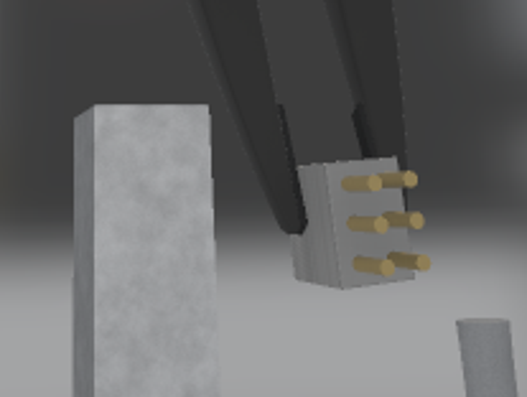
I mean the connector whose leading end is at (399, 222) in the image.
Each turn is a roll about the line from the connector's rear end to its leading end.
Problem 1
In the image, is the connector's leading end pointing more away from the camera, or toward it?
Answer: toward
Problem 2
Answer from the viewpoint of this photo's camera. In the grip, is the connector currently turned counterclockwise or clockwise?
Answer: counterclockwise
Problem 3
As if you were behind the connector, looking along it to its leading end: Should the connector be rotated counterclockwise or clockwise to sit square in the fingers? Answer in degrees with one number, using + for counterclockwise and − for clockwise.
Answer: 4
